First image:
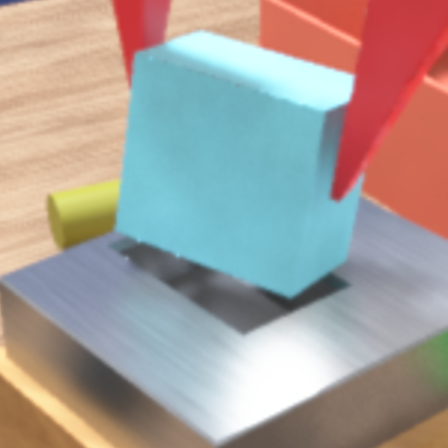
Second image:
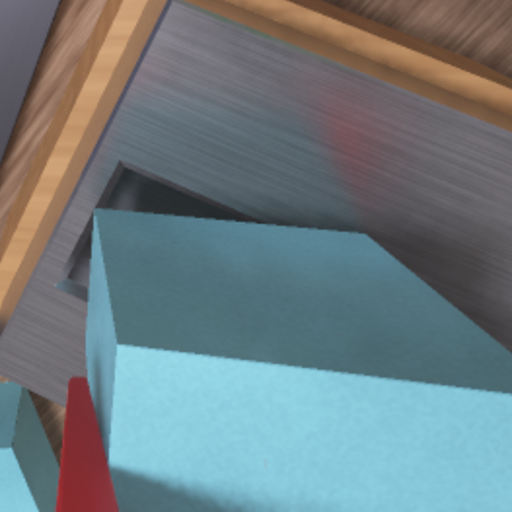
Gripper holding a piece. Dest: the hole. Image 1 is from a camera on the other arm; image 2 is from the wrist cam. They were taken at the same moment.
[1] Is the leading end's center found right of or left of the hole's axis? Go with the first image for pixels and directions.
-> Right

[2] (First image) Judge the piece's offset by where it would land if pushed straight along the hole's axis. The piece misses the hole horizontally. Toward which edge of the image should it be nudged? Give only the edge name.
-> left

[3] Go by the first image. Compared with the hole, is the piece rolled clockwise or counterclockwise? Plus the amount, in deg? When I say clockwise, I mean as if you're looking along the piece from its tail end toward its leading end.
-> Counterclockwise, 19.7 degrees

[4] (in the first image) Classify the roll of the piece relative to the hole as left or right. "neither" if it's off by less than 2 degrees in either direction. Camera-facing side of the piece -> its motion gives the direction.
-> Right

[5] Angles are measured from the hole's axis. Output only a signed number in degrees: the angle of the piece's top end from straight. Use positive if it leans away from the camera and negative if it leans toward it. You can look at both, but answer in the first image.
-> 5.8

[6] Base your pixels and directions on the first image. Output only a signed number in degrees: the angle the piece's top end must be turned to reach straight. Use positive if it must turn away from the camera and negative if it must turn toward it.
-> -5.8

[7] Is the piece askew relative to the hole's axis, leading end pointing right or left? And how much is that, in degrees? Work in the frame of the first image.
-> Left, 8.8 degrees

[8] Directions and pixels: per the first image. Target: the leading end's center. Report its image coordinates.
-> [230, 246]

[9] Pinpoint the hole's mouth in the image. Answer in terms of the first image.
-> [225, 264]

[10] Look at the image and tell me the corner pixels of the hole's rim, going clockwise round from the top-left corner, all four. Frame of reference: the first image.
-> [117, 245], [209, 208], [341, 284], [244, 328]

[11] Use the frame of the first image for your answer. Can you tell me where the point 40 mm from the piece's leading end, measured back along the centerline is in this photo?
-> [255, 89]

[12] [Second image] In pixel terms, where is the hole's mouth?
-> [211, 283]

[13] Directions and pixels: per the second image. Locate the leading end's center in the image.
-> [218, 291]

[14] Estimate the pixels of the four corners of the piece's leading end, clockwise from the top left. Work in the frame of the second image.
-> [94, 207], [364, 233], [347, 377], [85, 343]

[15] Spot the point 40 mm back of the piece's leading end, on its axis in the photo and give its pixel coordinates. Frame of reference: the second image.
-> [303, 452]

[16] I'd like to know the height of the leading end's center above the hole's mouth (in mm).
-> 4 mm

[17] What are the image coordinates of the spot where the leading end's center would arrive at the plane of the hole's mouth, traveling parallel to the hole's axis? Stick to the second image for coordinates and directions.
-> [214, 276]

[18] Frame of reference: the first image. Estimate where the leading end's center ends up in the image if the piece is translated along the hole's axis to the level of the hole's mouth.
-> [230, 261]
